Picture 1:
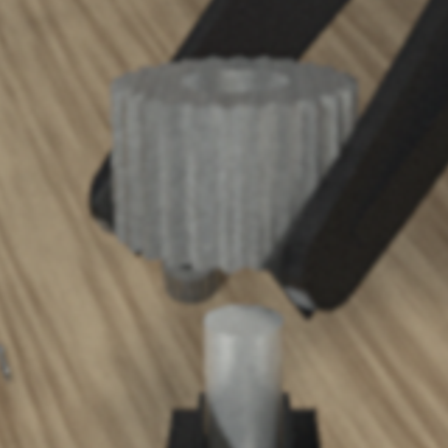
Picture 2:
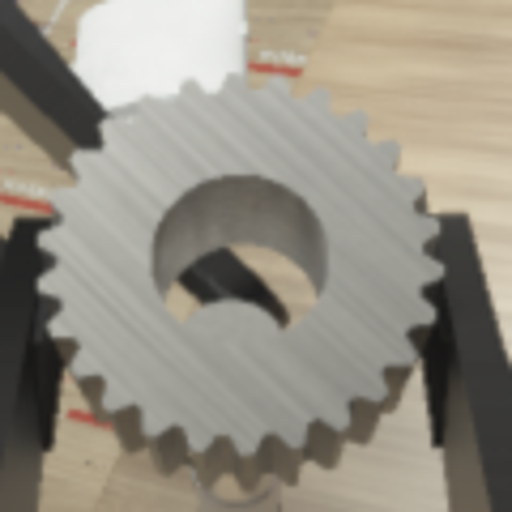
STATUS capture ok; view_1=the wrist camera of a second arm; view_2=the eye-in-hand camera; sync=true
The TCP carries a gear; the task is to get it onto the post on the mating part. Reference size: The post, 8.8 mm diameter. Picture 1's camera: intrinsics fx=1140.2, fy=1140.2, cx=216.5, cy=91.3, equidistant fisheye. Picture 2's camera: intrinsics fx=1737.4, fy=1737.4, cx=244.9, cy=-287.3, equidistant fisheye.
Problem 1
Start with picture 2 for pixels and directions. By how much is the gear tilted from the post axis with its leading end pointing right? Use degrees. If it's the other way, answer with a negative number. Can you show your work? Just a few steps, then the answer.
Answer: Leading end at (242,319)
10 mm back along its center line: (240,283)
If it were straight, that would be at (240,282)
The difference has a component of 0.0 px left
At about 14.99 px/mm, that's 0.0 / 14.99 = 0.0 mm
Its back end leans asin(0.0 / 10) = 0° that way
=> 0

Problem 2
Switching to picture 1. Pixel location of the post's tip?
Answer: (243,320)

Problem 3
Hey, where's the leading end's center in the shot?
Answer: (235,228)

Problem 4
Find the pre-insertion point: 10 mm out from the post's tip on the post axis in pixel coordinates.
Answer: (243,235)

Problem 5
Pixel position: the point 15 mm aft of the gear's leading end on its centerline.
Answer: (234,92)

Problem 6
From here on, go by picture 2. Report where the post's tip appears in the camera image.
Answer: (230,354)

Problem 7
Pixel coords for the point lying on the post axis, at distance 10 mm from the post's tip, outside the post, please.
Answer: (228,323)

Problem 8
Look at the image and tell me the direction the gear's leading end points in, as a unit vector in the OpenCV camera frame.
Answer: [0.01, 0.56, 0.83]

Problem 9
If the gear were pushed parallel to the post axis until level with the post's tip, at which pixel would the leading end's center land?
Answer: (243,351)

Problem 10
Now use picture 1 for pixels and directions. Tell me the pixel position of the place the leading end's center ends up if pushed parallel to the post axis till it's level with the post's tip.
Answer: (236,318)

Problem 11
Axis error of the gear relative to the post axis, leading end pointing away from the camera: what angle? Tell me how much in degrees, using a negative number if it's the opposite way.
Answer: 0

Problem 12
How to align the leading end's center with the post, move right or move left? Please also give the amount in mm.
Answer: Right, 0.8 mm

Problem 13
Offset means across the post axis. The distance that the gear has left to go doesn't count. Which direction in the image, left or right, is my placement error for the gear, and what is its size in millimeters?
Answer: Left, 0.8 mm
